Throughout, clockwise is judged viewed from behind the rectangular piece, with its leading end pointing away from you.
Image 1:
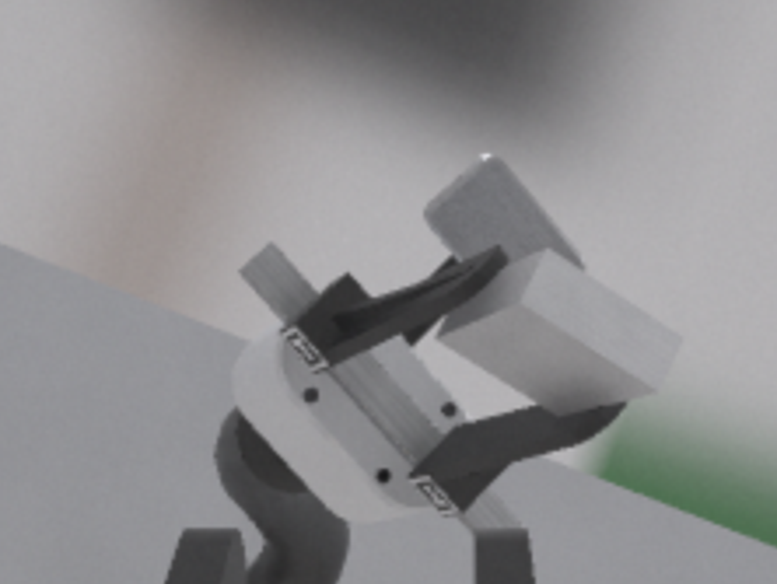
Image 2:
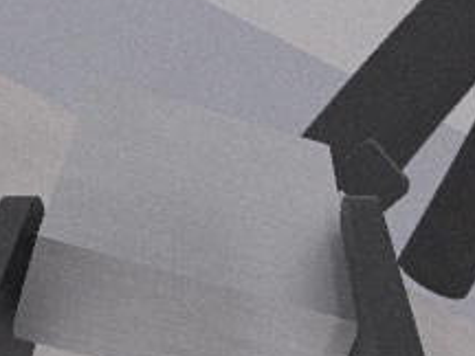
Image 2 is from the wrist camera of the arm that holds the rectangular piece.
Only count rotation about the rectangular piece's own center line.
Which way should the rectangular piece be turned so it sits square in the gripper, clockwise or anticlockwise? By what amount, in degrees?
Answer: 18 degrees anticlockwise
